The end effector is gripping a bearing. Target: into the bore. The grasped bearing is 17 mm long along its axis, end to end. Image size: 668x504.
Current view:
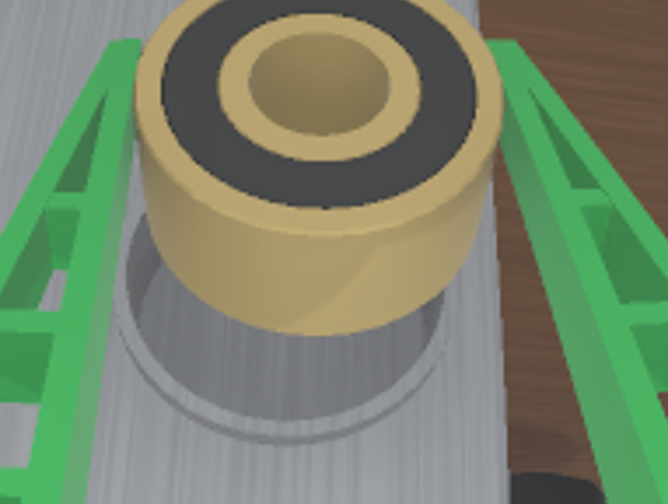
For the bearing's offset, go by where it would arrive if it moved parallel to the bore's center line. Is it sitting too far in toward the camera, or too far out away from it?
Too far out away from it
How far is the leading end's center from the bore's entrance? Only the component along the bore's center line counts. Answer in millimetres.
11.0 mm
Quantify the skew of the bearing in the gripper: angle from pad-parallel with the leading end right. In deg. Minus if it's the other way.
0
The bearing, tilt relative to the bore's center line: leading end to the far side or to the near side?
near side
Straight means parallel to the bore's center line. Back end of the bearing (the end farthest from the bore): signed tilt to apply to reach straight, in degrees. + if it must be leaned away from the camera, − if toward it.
-7°
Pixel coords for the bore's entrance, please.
(286, 270)
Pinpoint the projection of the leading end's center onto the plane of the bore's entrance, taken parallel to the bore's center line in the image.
(308, 241)
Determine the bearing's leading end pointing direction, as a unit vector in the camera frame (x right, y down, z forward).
[0.01, 0.71, 0.70]
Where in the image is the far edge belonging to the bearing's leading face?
(323, 71)
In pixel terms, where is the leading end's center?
(313, 191)
